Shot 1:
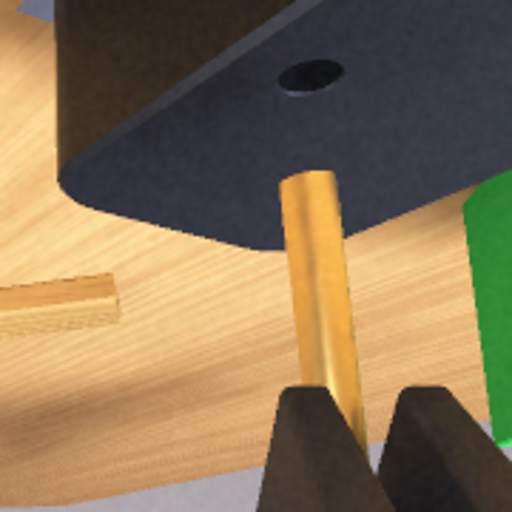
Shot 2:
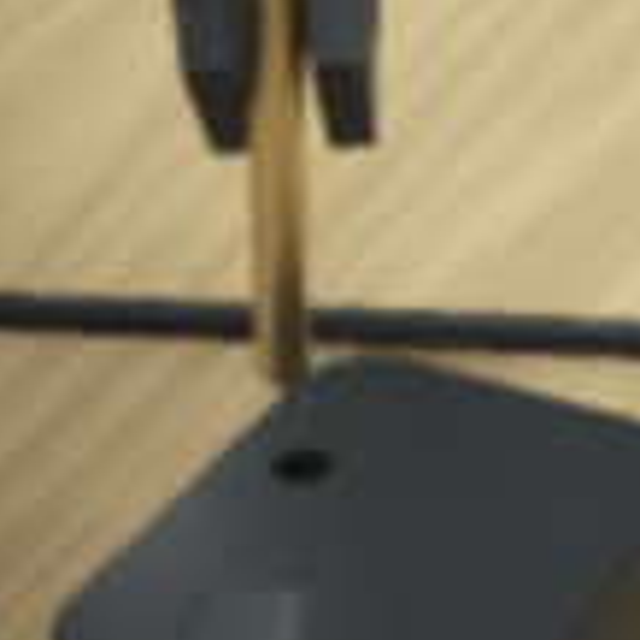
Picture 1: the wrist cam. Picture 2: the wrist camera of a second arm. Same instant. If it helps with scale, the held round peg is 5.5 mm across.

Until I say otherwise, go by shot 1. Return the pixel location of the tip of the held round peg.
(307, 180)

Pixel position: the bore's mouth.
(309, 78)

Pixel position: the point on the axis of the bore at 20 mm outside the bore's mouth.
(319, 262)

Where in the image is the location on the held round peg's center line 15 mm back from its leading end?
(324, 325)

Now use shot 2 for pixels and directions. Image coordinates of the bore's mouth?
(302, 465)

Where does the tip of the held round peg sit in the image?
(283, 373)

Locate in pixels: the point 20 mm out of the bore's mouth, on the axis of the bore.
(282, 296)

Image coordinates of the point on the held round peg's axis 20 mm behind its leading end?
(279, 202)

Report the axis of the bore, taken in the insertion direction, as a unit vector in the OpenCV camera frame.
[0.03, 0.74, 0.68]

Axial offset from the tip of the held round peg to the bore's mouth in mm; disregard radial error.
11.2 mm

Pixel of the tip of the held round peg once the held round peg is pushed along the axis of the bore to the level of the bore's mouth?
(294, 465)

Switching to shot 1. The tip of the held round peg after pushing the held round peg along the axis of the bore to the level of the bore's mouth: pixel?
(301, 78)

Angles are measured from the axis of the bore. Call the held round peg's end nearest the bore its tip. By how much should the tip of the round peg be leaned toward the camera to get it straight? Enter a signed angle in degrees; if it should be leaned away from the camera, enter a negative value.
-6°

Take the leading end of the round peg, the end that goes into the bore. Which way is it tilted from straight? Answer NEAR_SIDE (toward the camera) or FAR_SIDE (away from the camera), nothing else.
NEAR_SIDE

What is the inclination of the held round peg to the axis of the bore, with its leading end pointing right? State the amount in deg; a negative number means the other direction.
-3

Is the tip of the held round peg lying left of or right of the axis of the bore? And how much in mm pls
0.8 mm left

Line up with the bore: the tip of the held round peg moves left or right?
right
